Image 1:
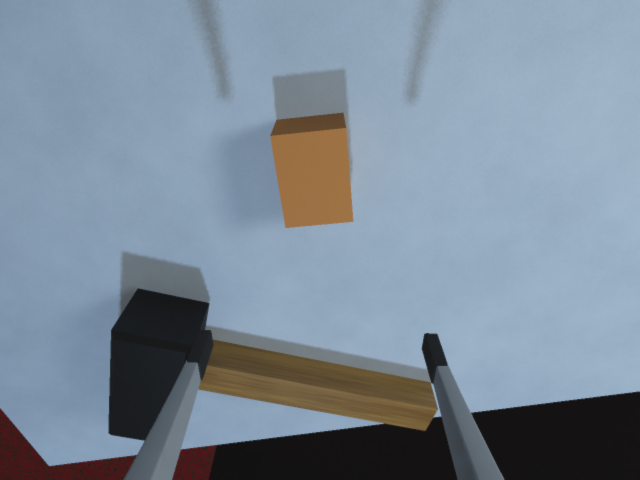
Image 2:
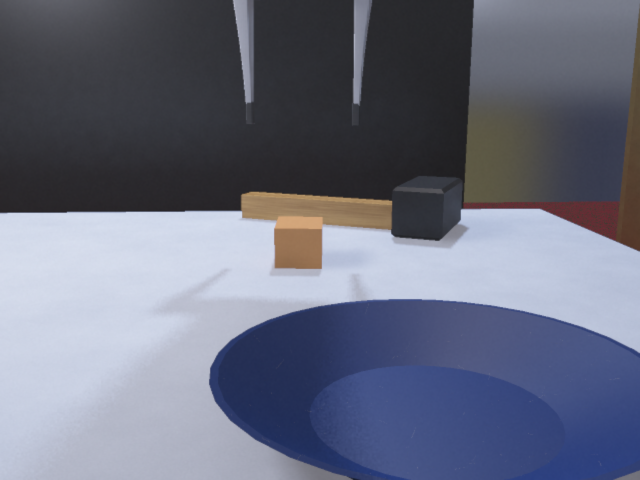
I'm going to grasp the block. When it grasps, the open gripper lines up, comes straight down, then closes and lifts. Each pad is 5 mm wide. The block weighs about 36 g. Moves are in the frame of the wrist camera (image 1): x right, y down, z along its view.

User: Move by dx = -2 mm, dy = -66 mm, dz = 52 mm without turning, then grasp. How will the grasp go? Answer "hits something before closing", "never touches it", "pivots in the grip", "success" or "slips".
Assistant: success

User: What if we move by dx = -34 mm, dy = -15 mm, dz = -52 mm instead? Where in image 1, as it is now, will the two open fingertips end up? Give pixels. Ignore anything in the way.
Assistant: [6, 324] and [328, 329]

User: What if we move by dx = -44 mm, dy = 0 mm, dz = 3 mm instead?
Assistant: [92, 335] and [297, 338]

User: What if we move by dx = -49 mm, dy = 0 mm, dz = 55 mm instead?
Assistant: [139, 311] and [292, 313]

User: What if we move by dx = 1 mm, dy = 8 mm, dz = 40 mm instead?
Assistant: [238, 334] and [403, 337]

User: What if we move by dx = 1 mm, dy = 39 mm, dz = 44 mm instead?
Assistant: [239, 401] and [401, 403]

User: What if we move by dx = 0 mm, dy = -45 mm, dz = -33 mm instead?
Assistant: [182, 200] and [451, 204]

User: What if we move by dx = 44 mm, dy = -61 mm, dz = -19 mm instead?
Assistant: [341, 150] and [582, 154]

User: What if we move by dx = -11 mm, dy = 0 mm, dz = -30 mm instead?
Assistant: [147, 362] and [409, 366]
